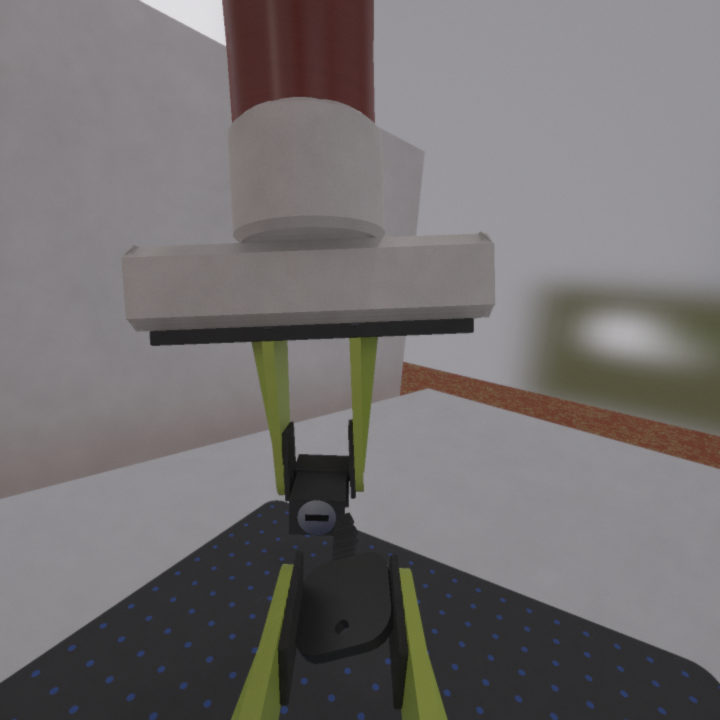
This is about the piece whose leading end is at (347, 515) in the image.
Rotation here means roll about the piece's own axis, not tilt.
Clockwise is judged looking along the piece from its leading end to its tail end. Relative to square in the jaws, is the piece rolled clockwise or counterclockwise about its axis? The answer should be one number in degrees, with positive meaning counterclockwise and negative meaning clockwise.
-22
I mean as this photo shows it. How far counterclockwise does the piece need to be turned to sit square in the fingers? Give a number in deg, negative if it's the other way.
-22
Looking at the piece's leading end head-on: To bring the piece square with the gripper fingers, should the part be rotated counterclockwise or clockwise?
Counterclockwise
